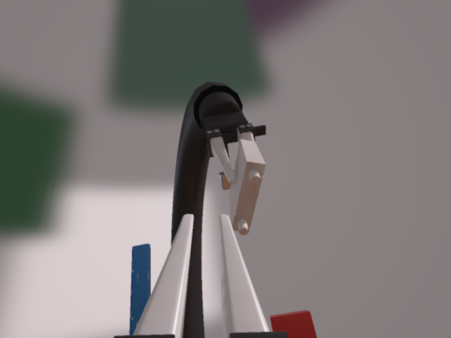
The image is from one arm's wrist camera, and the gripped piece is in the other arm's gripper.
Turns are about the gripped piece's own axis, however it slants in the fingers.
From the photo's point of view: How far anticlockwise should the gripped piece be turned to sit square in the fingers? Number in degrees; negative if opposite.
18

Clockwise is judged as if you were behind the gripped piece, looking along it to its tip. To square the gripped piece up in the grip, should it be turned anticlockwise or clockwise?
clockwise

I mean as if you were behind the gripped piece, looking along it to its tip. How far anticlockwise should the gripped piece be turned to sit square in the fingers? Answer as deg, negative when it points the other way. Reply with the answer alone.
-18
